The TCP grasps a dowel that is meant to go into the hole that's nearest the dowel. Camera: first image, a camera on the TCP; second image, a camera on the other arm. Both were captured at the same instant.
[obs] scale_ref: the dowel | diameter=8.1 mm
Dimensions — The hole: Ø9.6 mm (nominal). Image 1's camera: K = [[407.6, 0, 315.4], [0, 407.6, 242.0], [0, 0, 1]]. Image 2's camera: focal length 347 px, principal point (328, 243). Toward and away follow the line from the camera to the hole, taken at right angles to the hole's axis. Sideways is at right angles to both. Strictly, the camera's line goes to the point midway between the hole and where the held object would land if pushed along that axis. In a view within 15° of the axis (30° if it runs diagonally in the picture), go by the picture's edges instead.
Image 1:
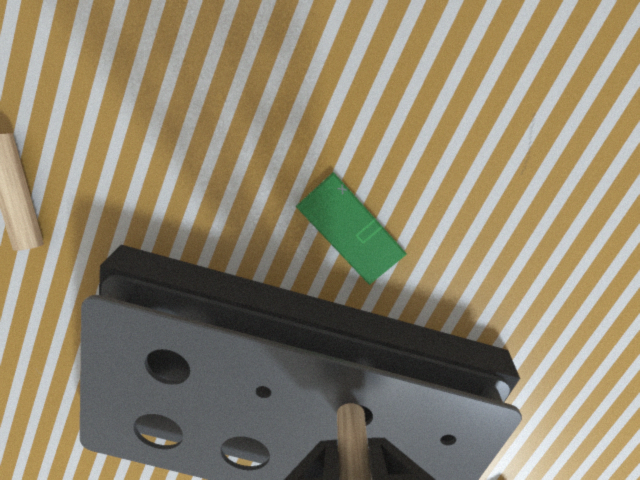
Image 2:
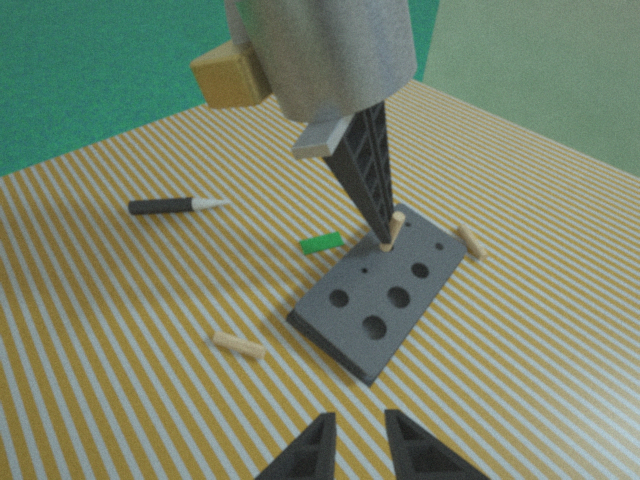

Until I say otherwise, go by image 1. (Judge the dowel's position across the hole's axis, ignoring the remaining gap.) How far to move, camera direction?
2 mm away from the camera.

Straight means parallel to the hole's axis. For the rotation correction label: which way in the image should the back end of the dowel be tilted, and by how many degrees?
Left, 3°

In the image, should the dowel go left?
No
